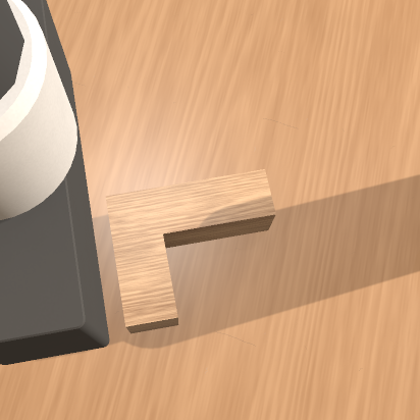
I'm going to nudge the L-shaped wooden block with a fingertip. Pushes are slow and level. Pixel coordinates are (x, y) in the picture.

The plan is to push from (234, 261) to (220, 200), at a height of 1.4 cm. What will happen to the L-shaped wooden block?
It slides, and turns counterclockwise by about 25° (seen from above).
